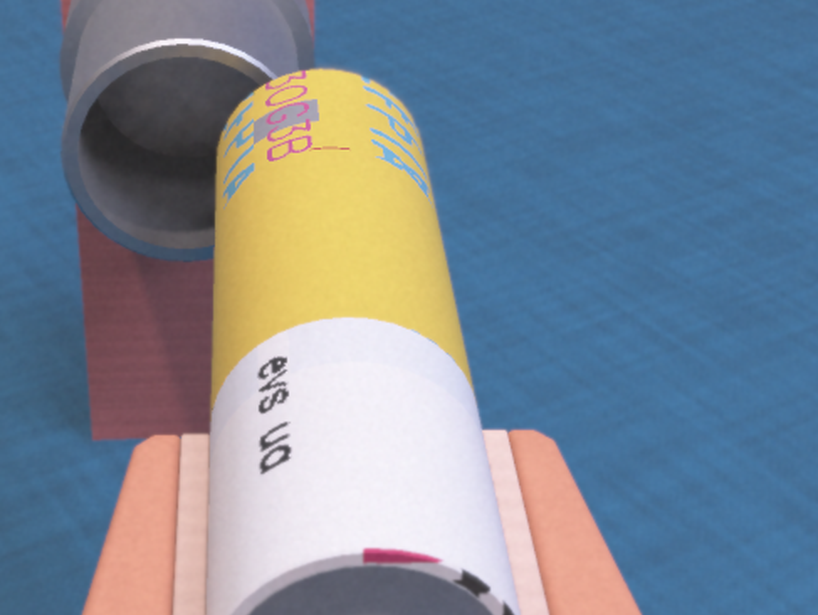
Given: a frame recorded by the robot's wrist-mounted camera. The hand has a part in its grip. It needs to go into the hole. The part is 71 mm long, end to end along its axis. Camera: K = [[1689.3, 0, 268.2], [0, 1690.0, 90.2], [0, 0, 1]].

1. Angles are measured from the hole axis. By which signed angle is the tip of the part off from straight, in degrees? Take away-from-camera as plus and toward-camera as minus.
-2.6°
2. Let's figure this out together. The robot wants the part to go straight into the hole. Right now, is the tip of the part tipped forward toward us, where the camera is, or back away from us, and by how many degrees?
Forward toward us, 2.6 degrees.
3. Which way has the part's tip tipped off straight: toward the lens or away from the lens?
Toward the lens, by 2.6°.
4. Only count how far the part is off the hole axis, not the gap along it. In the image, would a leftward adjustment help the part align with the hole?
Yes
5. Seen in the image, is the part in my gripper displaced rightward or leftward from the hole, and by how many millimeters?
Rightward, 13.8 mm
